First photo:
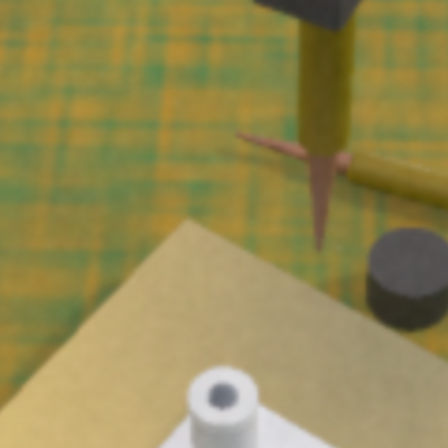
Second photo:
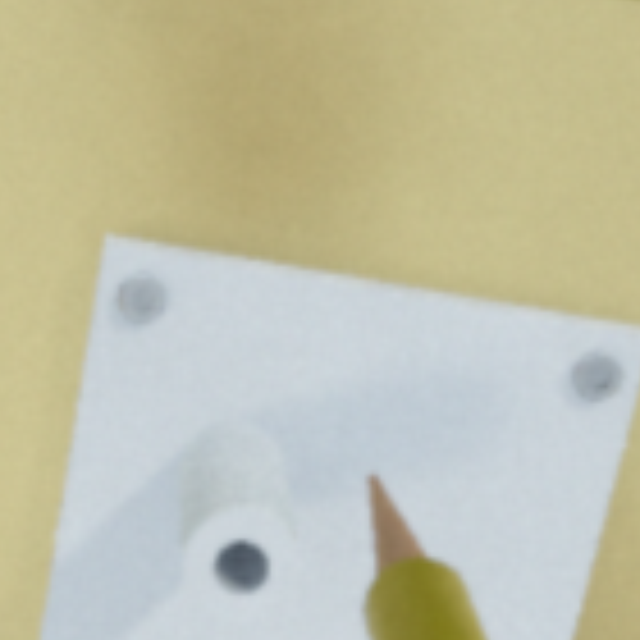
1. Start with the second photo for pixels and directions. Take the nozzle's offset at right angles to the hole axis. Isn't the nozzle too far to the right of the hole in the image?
Yes
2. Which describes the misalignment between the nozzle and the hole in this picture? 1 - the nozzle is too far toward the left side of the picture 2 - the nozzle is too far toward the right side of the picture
2
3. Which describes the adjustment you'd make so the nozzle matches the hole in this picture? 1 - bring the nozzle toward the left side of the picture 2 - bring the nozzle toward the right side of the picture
1
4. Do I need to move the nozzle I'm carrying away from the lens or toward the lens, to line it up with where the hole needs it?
I need to move it away from the lens.
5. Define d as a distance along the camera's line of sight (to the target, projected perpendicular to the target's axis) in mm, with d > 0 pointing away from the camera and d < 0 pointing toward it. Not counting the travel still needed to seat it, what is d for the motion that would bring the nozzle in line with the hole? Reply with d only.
15.0
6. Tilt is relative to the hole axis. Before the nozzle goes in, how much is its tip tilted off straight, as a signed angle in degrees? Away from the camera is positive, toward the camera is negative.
-4°
